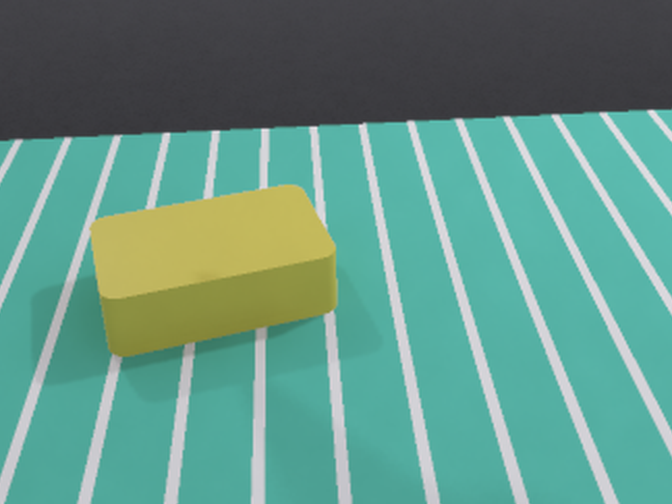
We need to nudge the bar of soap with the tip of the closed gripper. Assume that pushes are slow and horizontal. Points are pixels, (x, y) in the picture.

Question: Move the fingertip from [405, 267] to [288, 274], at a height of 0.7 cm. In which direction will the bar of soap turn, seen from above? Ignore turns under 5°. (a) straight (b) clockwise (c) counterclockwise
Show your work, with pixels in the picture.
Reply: In the picture, it goes mostly left.
The center of mass is at [212, 264]. Projected to the push's height, it's at [213, 278].
The push's line passes through the center of mass.
Pushing left, through the center of mass, slides it with almost no turn.
Answer: a
